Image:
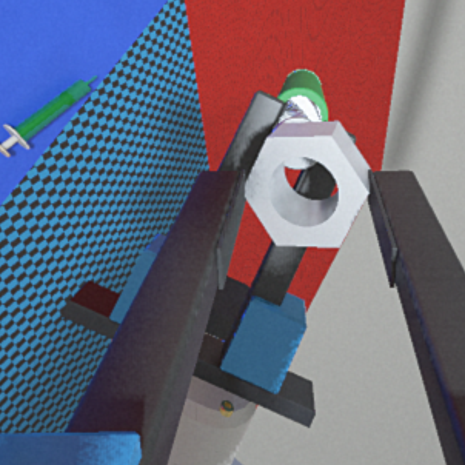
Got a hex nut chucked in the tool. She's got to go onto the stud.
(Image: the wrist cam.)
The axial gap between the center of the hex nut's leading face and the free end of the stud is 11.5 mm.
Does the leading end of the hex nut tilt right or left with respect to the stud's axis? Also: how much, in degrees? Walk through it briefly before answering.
Leading end at [314, 169]
10 mm back along its center line: [308, 182]
If it were straight, that would be at [314, 181]
The difference has a component of 6.7 px left
At about 3.32 px/mm, that's 6.7 / 3.32 = 2.0 mm
Its tail end leans asin(2.0 / 10) = 12° that way, so its leading end points right
Answer: 12° right

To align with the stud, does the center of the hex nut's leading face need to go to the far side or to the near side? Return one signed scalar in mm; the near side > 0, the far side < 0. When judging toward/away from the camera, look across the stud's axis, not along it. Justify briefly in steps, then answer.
Leading end at [314, 169], stud at [297, 143]
Gap along the axis ≈ 11.5 mm
Pushed straight on, it lands at [313, 158]
Its miss has a component of 15.2 px to the far side
Scale that way ≈ 2.78 px/mm
Offset = 15.2 / 2.78 = 5.5 mm
Answer: +5.5
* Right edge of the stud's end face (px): [322, 143]
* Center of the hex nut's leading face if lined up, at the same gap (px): [296, 153]
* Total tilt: 12°
